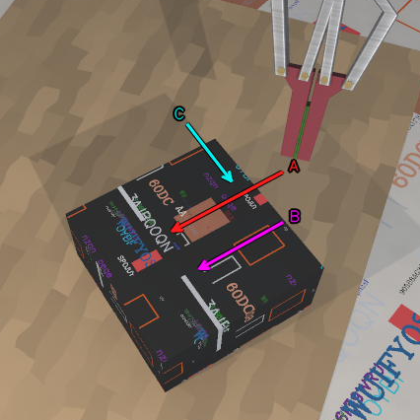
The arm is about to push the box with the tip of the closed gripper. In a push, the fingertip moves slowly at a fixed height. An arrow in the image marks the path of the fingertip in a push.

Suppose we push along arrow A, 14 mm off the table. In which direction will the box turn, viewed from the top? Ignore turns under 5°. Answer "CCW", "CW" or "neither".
CCW
